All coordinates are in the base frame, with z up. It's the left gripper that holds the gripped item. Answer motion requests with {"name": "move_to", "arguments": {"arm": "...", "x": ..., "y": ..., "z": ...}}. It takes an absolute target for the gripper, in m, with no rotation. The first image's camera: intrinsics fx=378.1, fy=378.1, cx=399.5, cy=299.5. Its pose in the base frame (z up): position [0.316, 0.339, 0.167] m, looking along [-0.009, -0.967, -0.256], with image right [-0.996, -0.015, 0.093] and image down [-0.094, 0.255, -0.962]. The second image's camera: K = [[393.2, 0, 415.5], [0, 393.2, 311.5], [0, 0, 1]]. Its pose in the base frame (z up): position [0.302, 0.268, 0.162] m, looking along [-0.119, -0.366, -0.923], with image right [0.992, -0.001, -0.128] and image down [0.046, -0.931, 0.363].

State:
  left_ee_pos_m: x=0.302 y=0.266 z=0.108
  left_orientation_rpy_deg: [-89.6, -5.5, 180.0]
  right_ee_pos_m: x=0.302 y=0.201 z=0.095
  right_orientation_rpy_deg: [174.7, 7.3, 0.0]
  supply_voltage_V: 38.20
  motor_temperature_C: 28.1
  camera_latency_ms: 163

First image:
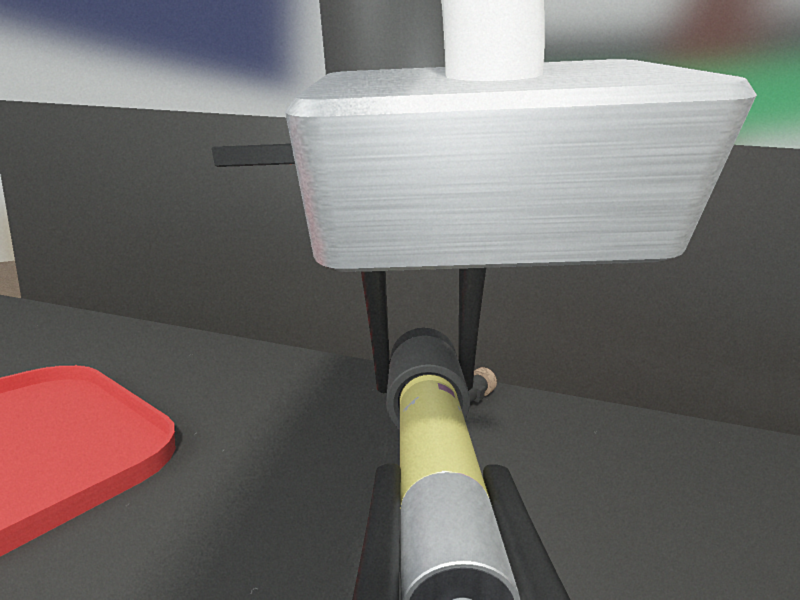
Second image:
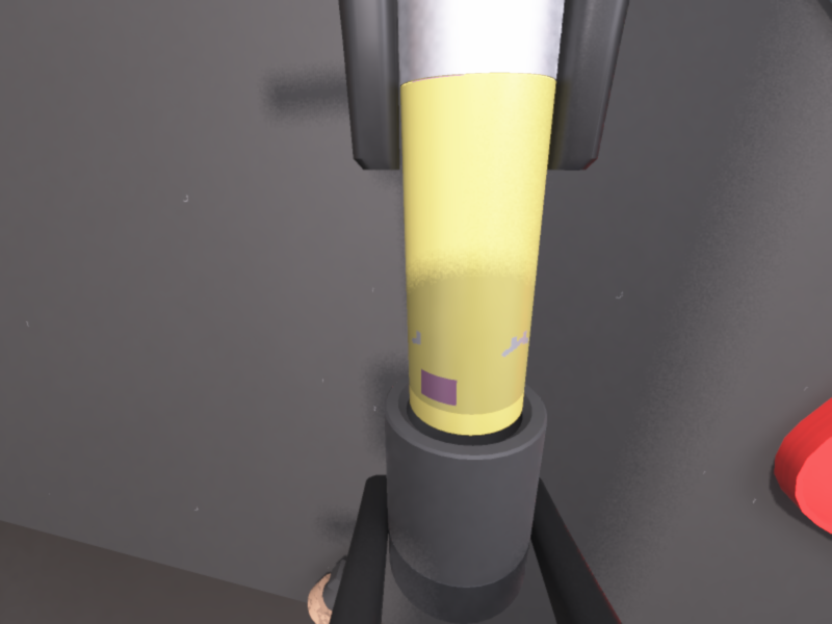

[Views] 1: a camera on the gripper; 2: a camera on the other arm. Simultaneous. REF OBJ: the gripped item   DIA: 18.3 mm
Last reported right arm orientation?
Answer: [174.7, 7.3, 0.0]

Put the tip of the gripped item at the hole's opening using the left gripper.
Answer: {"name": "move_to", "arguments": {"arm": "left", "x": 0.302, "y": 0.264, "z": 0.106}}
